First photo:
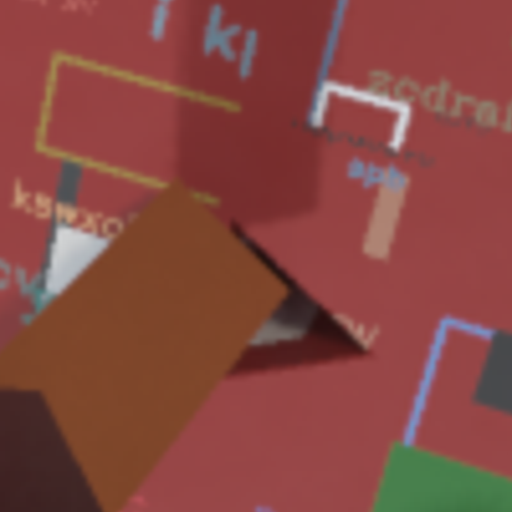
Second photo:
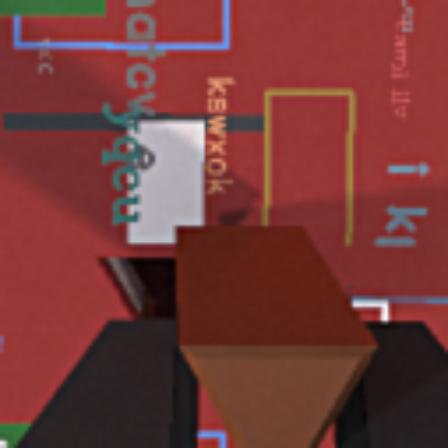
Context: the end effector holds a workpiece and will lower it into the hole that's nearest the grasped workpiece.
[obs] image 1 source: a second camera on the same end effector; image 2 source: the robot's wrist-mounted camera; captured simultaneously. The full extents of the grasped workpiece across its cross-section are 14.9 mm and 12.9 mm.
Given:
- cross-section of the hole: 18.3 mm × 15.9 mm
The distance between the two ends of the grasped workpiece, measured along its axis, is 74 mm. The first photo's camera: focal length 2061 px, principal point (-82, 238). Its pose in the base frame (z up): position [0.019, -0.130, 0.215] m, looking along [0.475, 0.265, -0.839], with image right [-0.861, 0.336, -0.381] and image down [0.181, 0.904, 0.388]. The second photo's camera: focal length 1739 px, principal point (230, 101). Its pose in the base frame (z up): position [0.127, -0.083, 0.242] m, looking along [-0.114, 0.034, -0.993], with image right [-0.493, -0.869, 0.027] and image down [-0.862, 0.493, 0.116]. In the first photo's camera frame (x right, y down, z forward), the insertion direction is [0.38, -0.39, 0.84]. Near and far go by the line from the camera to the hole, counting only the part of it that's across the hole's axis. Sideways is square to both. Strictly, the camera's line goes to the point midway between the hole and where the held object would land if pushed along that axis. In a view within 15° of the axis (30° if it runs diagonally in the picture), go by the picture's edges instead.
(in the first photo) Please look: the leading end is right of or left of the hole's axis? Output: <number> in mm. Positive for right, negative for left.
-7.8

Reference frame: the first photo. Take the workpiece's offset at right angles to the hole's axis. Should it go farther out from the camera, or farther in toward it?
Farther out from the camera, 5.4 mm.

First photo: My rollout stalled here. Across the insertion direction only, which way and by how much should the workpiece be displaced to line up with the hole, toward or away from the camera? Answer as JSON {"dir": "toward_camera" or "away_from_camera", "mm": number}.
{"dir": "away_from_camera", "mm": 5.4}

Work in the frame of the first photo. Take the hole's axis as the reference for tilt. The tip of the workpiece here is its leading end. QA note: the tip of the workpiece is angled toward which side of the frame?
Right

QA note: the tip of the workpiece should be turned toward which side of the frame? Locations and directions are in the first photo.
Left
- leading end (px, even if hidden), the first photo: (205, 257)
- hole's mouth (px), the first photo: (263, 320)
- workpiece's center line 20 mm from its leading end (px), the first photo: (129, 342)
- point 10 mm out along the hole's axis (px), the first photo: (237, 365)
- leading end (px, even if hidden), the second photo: (237, 260)
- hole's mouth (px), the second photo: (175, 302)
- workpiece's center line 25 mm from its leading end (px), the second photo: (248, 296)
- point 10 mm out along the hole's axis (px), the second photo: (174, 322)
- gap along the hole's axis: 5.1 mm
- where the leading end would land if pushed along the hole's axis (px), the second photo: (236, 252)
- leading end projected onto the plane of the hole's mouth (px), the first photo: (219, 236)

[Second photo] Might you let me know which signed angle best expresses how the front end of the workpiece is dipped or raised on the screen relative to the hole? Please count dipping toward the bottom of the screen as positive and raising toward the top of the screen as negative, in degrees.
+3.6°

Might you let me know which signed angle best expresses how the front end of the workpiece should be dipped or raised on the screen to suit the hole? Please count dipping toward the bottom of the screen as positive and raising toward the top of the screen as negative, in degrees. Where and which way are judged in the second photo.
-3.6°
